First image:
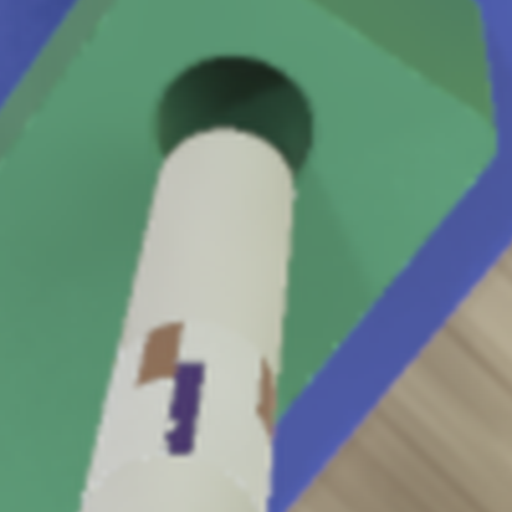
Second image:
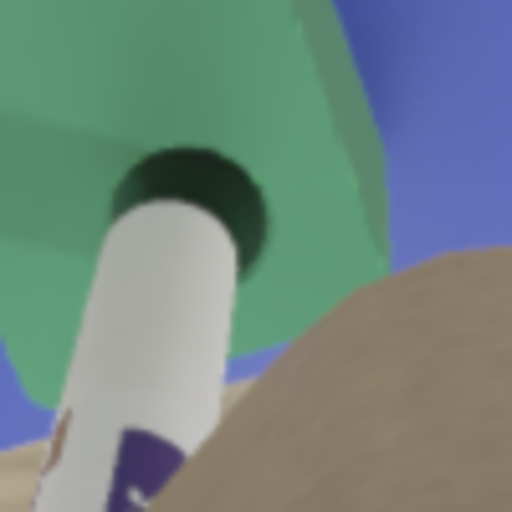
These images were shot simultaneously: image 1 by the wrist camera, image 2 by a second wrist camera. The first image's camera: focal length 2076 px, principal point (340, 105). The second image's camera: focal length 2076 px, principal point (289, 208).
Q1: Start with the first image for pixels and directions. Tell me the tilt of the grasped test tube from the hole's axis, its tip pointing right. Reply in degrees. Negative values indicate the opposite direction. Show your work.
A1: Tip at (226, 188)
50 mm back along its center line: (183, 456)
If it were straight, that would be at (181, 456)
The difference has a component of 2.4 px right
At about 12.78 px/mm, that's 2.4 / 12.78 = 0.2 mm
Its rear end leans asin(0.2 / 50) = 0° that way
Final answer: 0

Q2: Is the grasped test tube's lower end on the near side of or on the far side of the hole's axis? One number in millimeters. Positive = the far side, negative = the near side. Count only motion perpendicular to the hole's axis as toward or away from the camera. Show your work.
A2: The first image: tip at (226, 188), hole at (233, 132)
The second image: tip at (169, 260), hole at (188, 222)
Let g be the gap along the axis, d the offset away from the first image's camera, and s the offset to the right in the first image
s ≈ 0.2 mm
In the first image it looks 5.7 mm out along the axis: 0.4 g + 0.92 d = 5.7
In the second image it looks 4.0 mm out along the axis: 0.4 g - 0.53 d + 0.75 s = 4.0
Solving: g = 11.3 mm, d = 1.3 mm
Final answer: 1.3
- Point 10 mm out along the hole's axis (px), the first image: (227, 171)
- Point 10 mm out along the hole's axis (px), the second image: (181, 261)
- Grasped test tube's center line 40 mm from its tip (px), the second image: (130, 459)
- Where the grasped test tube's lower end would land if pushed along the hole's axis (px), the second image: (178, 216)
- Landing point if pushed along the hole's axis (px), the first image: (234, 143)
